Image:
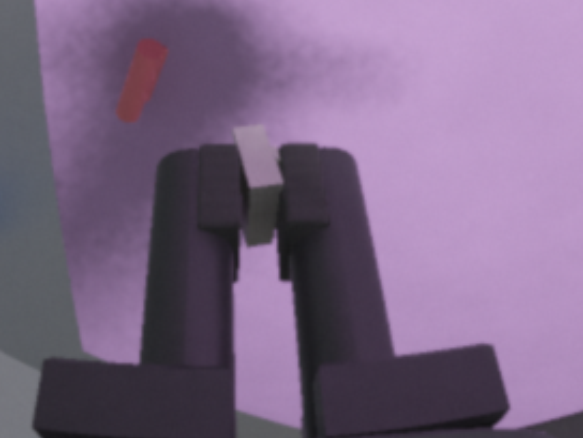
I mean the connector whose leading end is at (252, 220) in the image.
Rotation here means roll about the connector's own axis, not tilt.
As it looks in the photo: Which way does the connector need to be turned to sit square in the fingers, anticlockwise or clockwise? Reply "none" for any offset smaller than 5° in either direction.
Clockwise
